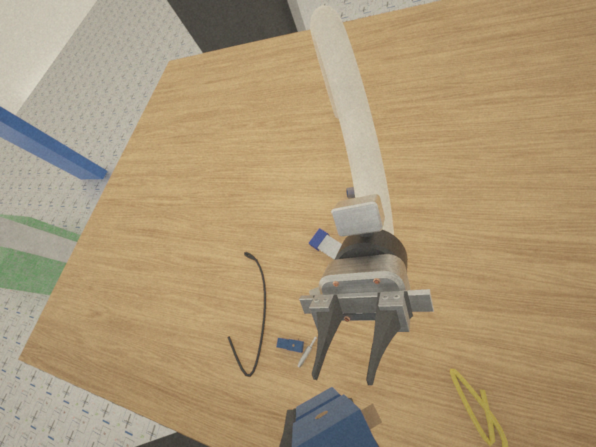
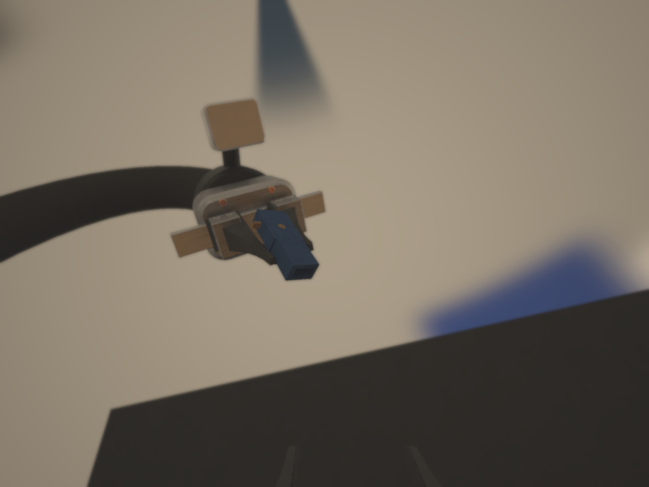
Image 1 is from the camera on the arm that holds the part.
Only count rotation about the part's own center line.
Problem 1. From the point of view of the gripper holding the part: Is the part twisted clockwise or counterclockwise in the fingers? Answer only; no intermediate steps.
counterclockwise

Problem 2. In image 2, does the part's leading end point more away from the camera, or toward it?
toward

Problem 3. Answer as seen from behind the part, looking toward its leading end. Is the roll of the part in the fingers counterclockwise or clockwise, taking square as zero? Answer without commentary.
counterclockwise

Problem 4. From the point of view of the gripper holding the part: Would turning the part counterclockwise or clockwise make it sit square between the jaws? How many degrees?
25° clockwise
